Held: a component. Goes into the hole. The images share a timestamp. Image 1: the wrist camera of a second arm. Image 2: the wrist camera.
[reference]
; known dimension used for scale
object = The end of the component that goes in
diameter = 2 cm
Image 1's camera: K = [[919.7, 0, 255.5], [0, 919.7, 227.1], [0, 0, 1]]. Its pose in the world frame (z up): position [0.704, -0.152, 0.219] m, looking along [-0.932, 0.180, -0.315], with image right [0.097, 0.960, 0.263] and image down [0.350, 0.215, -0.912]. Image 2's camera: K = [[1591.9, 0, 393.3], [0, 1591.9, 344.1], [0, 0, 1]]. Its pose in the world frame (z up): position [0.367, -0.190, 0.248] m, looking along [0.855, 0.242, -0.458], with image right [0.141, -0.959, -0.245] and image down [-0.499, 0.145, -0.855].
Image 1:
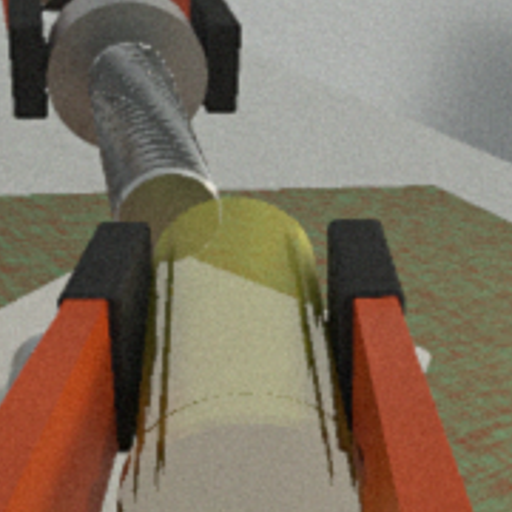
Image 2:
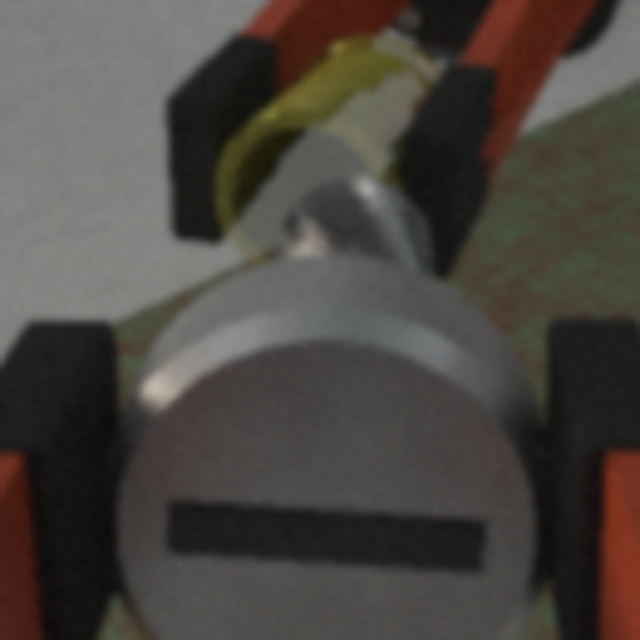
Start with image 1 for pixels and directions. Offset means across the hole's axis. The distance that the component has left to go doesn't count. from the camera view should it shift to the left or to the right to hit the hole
to the right

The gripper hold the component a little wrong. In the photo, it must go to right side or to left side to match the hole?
Right side

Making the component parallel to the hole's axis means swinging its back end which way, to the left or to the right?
right

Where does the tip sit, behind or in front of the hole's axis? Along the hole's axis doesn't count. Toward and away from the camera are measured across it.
behind
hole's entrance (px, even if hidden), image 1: (233,267)
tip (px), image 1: (169,218)
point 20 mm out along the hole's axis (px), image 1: (230,207)
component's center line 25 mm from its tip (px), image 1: (151,156)
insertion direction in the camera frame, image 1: [0.05, 0.50, -0.86]
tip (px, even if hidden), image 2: (354,246)
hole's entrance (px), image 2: (304,200)
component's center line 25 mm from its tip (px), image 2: (348,308)
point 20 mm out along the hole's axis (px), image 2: (268,240)
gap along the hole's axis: 17.2 mm
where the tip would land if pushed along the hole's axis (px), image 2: (379,211)
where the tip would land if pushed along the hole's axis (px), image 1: (166,271)
